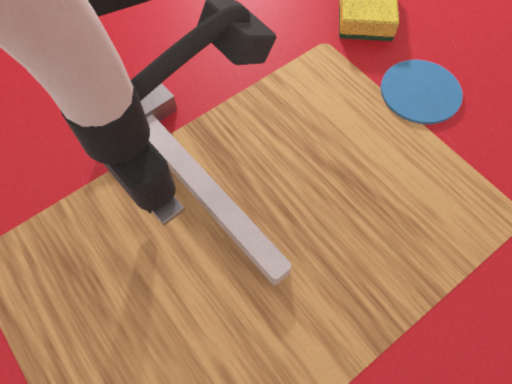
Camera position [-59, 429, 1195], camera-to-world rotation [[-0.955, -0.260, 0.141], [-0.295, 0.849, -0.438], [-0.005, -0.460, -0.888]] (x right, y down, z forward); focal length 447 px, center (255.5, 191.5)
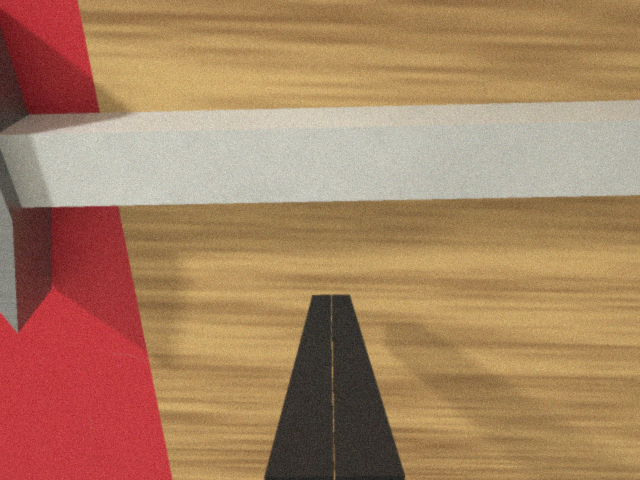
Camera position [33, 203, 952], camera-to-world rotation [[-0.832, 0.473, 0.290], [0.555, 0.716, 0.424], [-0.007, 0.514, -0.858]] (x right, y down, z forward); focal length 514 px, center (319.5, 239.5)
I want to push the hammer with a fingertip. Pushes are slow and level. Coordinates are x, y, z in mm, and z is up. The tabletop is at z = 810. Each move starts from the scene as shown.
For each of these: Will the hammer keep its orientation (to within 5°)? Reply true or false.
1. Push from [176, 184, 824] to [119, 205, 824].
true
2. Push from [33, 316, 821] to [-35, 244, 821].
false
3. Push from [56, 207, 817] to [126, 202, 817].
false
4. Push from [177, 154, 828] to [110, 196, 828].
false
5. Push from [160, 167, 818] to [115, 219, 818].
true
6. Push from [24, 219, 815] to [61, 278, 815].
false
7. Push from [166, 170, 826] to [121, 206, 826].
true
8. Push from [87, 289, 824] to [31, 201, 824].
false
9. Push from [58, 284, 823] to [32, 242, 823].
false
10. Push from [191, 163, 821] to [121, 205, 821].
true
